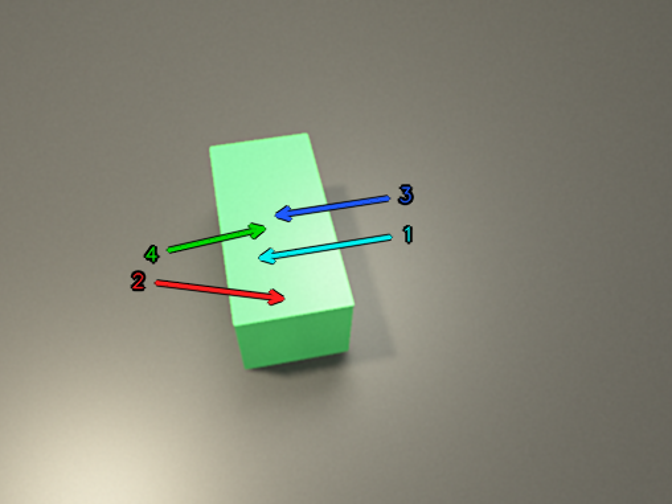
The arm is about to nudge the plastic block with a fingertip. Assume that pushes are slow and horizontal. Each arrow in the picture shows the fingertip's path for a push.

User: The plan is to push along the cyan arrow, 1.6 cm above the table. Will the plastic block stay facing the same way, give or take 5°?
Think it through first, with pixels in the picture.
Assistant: The push goes from (389, 237) to (261, 257).
In the picture, it goes mostly left.
The center of mass is at (277, 246). Projected to the push's height, it's at (278, 255).
The push's line passes through the center of mass.
Pushing left, through the center of mass, slides it with almost no turn.
Answer: Yes.
